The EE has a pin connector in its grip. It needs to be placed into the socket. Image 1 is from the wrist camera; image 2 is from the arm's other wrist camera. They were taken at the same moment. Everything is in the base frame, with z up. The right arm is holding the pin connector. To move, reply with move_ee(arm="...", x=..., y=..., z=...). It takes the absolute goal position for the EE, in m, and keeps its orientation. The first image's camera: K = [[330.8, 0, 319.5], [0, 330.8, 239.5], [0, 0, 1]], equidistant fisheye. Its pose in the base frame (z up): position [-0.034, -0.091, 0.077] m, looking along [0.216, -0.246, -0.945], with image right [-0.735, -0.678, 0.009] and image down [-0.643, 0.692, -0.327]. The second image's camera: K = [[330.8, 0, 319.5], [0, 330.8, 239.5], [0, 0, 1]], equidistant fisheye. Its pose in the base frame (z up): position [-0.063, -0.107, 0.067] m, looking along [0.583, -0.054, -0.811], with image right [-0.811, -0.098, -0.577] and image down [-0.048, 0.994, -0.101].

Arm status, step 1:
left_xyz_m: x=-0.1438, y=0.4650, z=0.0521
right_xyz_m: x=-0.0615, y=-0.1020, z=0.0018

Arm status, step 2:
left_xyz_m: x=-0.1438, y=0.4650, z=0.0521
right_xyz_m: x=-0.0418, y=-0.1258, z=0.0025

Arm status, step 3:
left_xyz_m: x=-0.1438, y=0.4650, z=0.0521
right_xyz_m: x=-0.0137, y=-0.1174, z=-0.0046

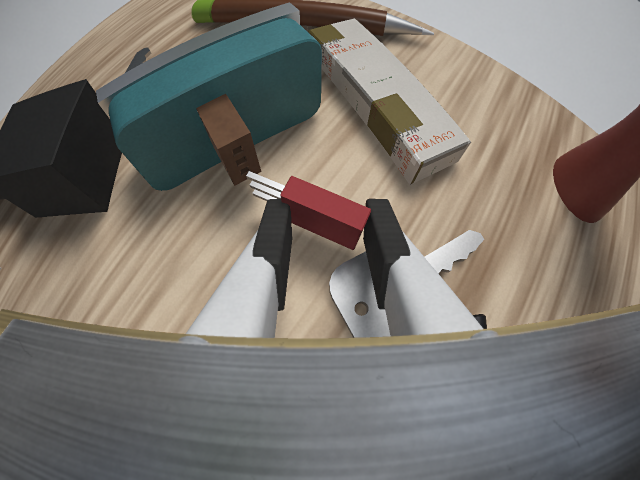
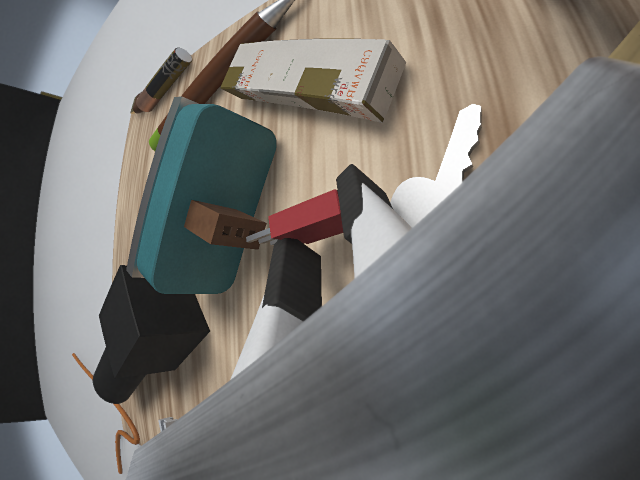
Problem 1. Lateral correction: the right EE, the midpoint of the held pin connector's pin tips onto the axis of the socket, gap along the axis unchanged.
move_ee(arm="right", x=-0.0138, y=-0.1178, z=-0.0006)
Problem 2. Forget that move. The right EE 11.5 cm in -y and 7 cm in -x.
move_ee(arm="right", x=-0.0837, y=-0.2324, z=-0.0046)
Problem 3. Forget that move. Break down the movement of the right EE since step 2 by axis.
x=0.0281, y=0.0084, z=-0.0071
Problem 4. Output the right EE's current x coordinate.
-0.0137
